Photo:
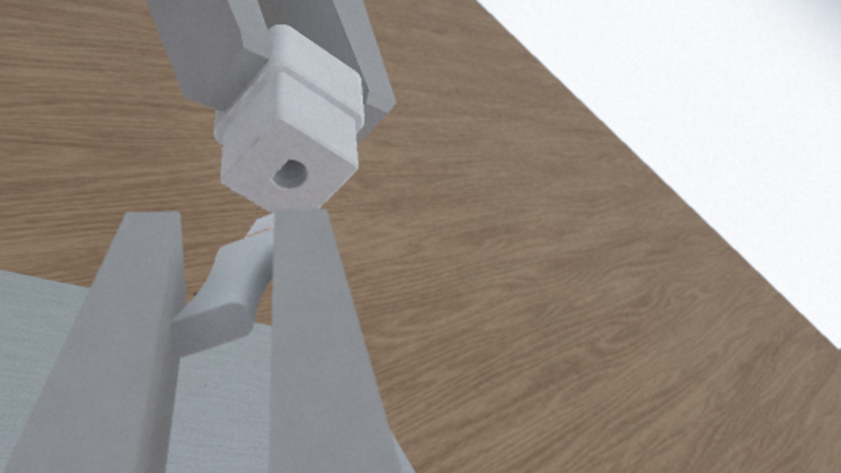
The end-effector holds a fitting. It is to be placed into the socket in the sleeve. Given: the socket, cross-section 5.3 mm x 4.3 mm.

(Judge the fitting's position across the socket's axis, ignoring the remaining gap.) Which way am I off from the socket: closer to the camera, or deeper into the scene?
Closer to the camera.
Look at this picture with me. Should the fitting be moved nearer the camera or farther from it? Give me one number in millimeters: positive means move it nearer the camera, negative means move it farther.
-1.5 mm
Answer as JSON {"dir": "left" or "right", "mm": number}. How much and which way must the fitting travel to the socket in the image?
{"dir": "right", "mm": 2.1}
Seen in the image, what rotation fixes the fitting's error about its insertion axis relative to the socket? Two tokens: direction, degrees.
anticlockwise 26
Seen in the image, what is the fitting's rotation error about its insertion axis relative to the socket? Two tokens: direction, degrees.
clockwise 26
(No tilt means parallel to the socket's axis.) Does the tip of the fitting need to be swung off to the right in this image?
No.
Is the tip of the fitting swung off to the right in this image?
Yes.
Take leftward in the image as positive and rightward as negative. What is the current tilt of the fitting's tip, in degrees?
-11°
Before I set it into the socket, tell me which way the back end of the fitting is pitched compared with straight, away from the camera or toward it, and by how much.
Toward the camera by 19°
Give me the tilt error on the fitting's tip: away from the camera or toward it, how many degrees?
Away from the camera, 19°
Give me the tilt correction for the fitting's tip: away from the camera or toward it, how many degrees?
Toward the camera, 19°
